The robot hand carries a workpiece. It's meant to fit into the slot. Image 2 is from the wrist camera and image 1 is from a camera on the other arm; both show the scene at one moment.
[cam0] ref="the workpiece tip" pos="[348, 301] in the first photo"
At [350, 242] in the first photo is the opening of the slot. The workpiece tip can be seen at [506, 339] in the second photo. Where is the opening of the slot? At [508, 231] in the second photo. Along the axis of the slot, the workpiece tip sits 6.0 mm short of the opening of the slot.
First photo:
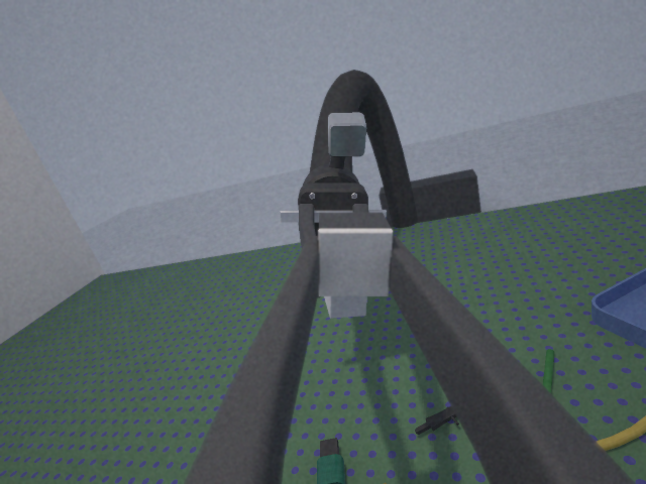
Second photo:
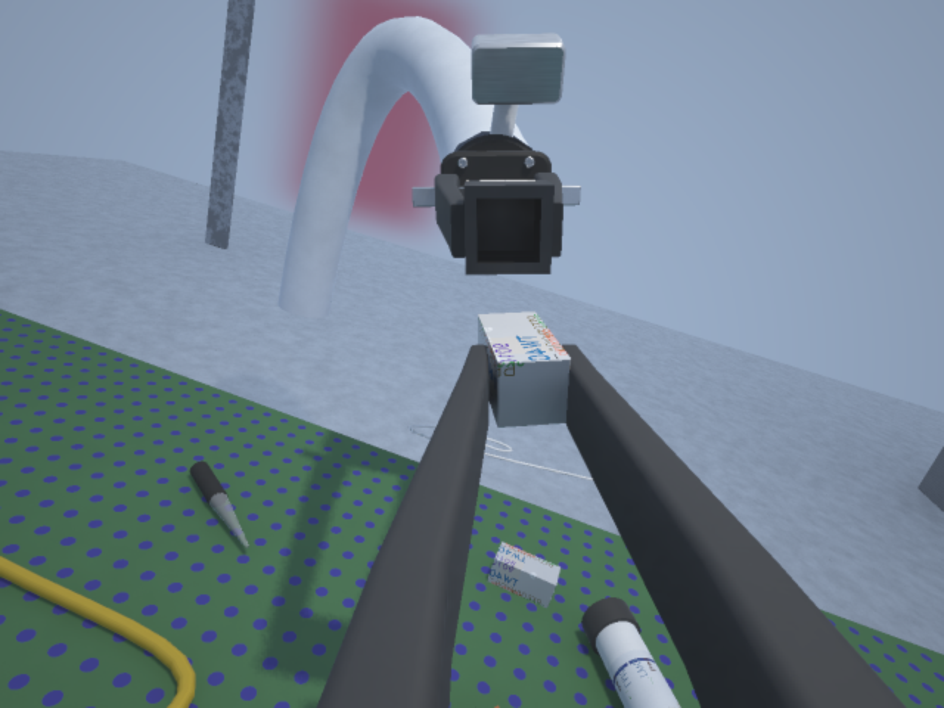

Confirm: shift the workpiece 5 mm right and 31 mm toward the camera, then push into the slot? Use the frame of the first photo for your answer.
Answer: Not yet. Tilt the workpiece's back end 7 degrees right, pivoting on its tip. Then make that move, and guide it straight in.
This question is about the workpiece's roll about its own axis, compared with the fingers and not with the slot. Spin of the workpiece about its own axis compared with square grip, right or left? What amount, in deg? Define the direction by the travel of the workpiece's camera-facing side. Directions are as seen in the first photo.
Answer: 0 degrees
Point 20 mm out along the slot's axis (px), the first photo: [347, 227]
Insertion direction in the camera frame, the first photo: [0.00, 0.35, -0.94]
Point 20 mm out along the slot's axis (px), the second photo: [512, 243]
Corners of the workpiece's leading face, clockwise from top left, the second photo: [477, 314], [535, 311], [533, 364], [478, 367]
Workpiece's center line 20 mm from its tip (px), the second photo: [519, 365]
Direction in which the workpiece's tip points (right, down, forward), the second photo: [-0.12, -0.37, 0.92]
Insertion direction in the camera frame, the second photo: [0.01, -0.37, 0.93]
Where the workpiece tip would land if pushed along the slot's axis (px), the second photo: [505, 333]
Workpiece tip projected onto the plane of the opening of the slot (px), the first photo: [349, 307]
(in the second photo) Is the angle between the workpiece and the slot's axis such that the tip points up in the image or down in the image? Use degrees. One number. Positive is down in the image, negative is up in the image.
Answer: 0
